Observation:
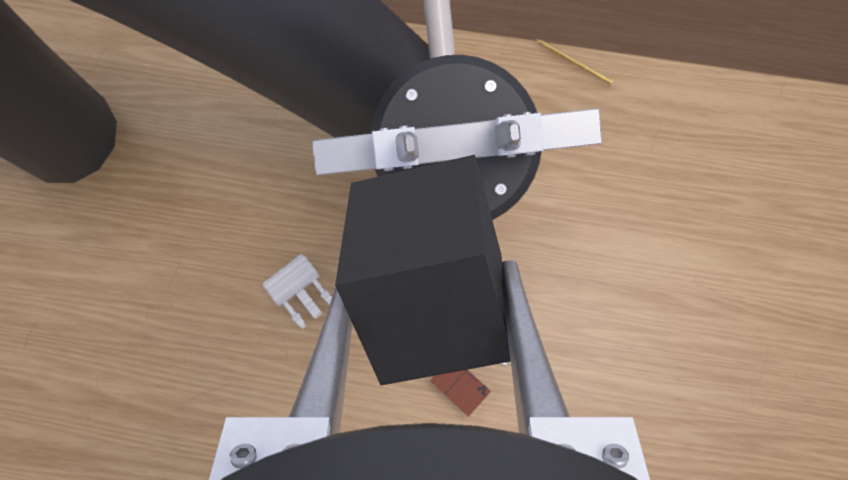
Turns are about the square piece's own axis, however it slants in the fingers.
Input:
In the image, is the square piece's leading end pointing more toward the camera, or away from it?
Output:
away

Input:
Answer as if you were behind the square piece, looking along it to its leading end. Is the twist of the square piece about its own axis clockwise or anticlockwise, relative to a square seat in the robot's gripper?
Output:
anticlockwise

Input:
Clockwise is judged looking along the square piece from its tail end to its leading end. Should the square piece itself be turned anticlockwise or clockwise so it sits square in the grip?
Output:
clockwise

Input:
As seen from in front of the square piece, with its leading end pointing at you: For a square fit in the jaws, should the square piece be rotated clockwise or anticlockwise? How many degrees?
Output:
15° anticlockwise
